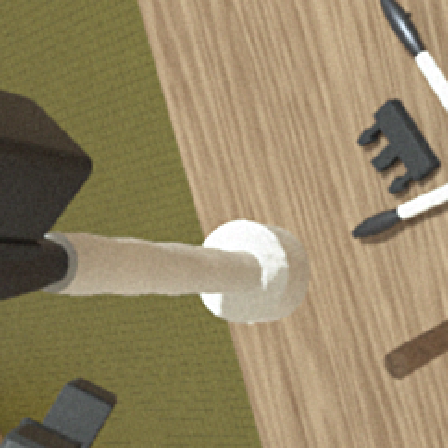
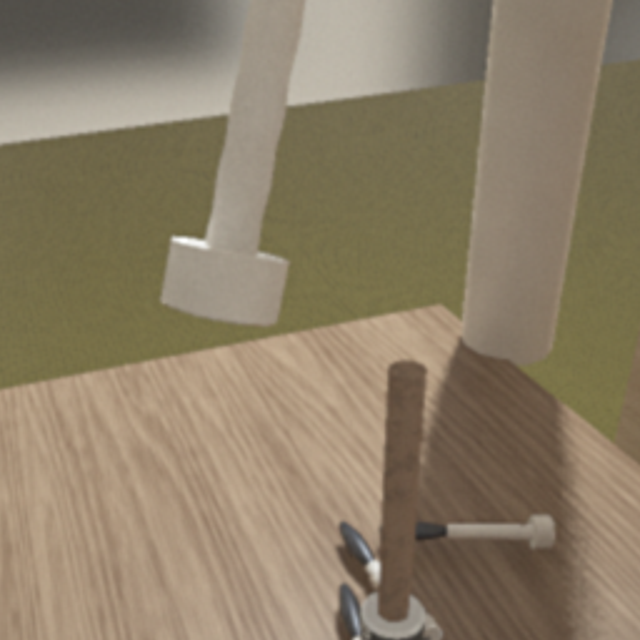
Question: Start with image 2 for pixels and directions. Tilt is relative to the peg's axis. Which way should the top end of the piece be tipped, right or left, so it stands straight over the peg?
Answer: It should be tipped left.
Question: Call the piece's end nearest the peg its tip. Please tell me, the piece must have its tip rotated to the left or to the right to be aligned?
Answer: To the right.
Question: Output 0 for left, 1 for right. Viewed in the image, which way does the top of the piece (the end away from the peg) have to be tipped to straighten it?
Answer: 0
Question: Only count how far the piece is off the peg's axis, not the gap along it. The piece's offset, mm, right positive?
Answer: -26.2 mm
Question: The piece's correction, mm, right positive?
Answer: 26.2 mm
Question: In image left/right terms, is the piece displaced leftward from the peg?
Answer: Yes
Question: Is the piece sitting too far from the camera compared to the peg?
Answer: Yes
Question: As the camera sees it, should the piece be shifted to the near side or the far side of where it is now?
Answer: the near side
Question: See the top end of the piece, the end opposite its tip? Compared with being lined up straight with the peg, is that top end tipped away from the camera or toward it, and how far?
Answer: Away from the camera, 19 degrees.
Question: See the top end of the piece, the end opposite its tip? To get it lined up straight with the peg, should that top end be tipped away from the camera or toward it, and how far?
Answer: Toward the camera, 19 degrees.
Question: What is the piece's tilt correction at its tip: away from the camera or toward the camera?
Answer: The tip needs 19° away from the camera.
